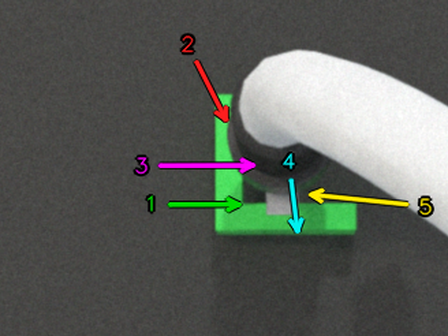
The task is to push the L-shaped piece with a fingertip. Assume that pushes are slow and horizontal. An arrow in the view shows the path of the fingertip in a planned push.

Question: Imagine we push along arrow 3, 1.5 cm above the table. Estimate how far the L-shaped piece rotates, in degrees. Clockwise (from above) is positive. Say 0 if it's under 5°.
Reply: 11
